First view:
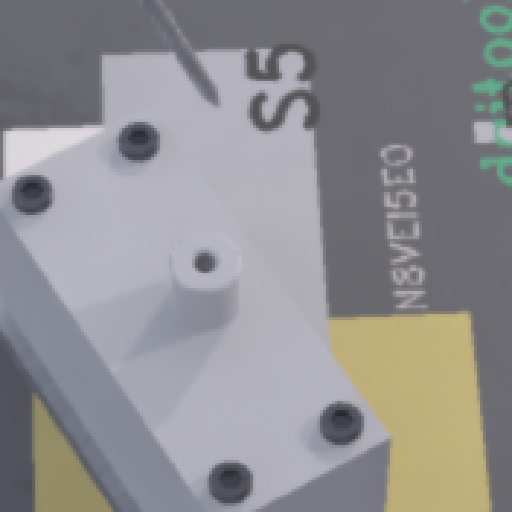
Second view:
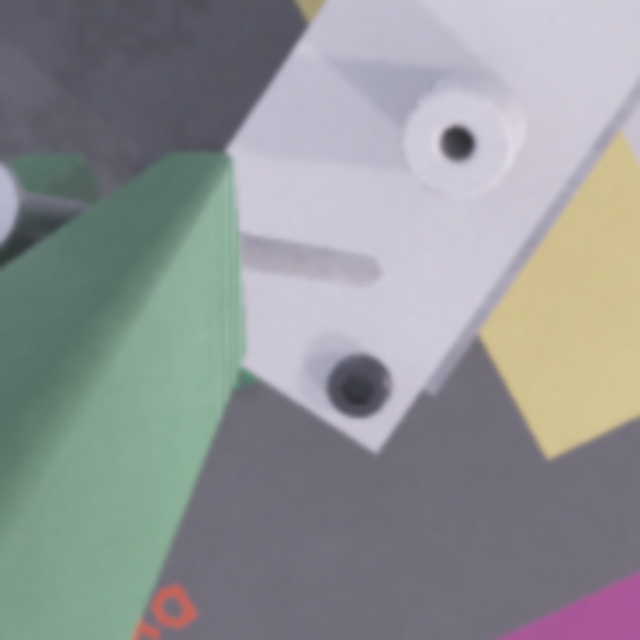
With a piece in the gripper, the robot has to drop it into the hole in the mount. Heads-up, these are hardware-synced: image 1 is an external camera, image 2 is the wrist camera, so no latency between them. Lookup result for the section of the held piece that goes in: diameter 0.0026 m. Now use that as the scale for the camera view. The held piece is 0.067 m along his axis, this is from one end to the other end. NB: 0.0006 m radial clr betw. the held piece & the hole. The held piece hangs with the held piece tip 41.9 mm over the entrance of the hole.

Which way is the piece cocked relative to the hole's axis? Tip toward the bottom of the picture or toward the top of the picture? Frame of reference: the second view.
down
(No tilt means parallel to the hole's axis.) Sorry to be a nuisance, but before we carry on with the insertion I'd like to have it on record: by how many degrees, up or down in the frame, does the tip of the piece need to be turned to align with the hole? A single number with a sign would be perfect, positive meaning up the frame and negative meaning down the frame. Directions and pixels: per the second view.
+18°
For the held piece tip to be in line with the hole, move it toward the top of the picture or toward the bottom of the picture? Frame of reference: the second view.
up
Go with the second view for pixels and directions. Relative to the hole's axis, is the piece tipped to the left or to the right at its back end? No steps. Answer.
left
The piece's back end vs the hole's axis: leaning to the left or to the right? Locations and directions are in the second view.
left
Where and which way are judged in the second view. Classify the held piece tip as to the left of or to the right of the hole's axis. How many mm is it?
right, 0.2 mm
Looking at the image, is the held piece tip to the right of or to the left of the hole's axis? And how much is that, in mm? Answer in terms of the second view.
right, 0.2 mm
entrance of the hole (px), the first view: (205, 261)
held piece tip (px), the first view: (218, 106)
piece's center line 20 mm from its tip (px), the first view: (168, 29)
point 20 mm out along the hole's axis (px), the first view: (203, 188)
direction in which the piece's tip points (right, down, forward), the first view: [0.33, 0.49, 0.80]
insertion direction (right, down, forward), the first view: [-0.01, 0.55, 0.84]
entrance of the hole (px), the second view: (455, 144)
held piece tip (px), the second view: (381, 273)
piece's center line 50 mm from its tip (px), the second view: (105, 228)
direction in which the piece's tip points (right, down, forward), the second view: [0.13, 0.10, 0.99]
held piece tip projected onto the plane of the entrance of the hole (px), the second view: (458, 168)
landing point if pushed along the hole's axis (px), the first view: (220, 265)
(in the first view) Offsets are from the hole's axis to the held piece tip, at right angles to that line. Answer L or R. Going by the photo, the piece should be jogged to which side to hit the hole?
L
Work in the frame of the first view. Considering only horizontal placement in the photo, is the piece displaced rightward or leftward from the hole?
It's displaced rightward.
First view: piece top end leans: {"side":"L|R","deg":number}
{"side":"L","deg":20}
